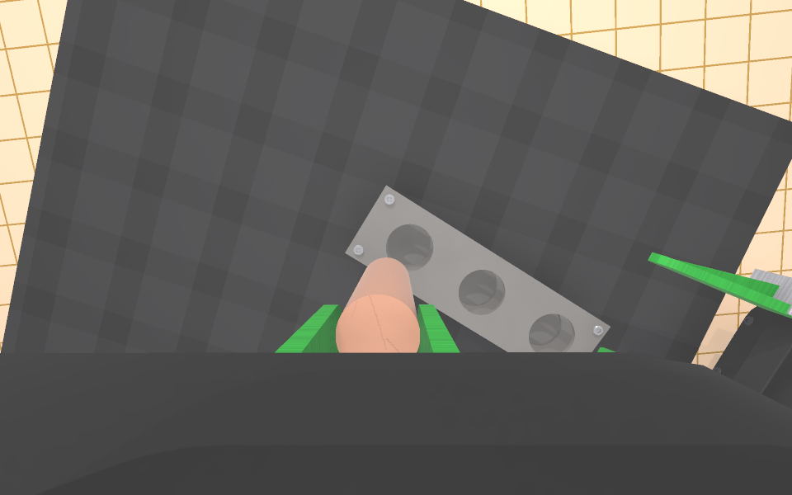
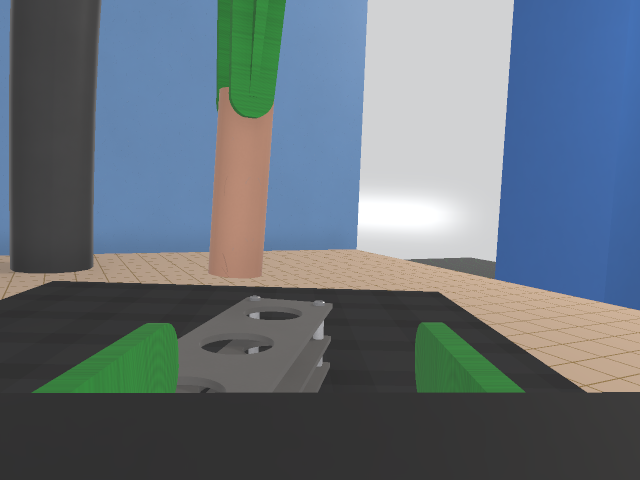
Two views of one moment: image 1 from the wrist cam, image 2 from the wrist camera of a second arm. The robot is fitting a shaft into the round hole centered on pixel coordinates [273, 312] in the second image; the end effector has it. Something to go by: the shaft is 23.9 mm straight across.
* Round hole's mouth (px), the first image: [409, 247]
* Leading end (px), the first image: [386, 280]
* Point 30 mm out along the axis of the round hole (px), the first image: [411, 257]
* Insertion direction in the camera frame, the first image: [0.01, -0.14, 0.99]
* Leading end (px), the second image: [235, 273]
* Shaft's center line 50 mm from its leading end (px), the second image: [242, 161]
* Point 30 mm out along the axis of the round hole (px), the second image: [275, 245]
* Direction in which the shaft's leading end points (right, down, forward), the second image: [-0.08, 0.99, 0.08]
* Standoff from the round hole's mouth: 15.8 mm
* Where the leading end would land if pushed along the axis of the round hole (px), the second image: [234, 308]
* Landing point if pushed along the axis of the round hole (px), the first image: [387, 274]
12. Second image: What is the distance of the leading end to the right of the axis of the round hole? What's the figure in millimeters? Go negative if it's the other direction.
-17.3
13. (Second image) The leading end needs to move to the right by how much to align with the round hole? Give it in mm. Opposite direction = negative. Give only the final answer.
17.3
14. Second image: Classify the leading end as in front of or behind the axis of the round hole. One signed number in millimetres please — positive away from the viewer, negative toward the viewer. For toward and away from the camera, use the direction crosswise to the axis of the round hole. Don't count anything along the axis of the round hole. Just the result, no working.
8.2
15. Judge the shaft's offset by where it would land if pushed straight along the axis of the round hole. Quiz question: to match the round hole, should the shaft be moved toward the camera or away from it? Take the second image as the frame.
Toward it
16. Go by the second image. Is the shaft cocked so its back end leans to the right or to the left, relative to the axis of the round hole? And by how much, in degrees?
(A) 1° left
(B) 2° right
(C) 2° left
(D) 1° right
B
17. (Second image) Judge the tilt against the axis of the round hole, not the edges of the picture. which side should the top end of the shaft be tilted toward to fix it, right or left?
left
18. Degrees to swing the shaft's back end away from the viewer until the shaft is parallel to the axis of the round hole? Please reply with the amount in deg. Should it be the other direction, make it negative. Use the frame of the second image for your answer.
0
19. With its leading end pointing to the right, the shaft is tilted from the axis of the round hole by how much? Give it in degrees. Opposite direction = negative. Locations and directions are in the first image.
0
